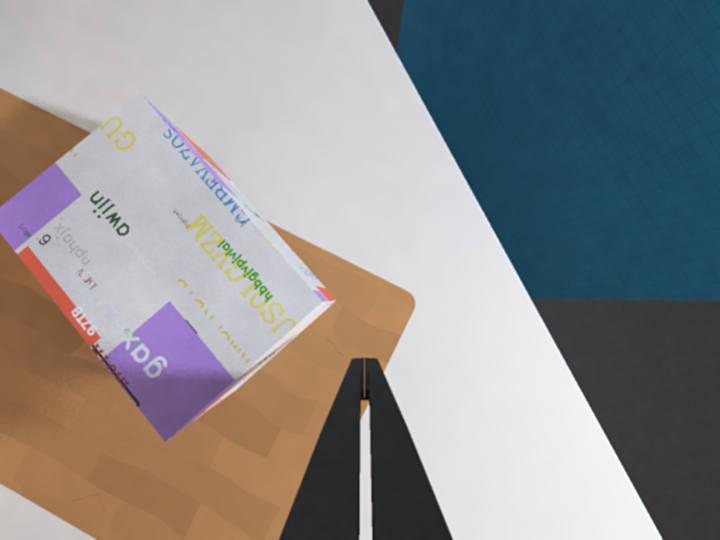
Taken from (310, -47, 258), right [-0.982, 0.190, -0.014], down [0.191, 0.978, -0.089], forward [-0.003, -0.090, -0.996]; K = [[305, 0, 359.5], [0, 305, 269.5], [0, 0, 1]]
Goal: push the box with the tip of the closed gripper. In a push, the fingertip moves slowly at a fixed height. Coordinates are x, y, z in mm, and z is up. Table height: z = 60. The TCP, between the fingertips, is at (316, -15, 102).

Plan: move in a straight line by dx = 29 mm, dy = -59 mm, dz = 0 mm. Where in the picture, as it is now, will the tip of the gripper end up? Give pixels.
(288, 257)

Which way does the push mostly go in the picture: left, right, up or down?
up

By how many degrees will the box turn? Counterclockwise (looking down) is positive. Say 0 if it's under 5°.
16

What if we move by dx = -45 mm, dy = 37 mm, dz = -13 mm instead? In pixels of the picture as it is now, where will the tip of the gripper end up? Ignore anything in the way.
(461, 411)

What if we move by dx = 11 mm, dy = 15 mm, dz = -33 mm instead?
(352, 378)

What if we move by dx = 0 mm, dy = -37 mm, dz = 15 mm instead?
(349, 288)

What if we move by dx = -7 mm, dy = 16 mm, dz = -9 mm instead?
(383, 387)

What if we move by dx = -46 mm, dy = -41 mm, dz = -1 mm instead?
(438, 265)

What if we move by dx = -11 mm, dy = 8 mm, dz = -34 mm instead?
(384, 360)
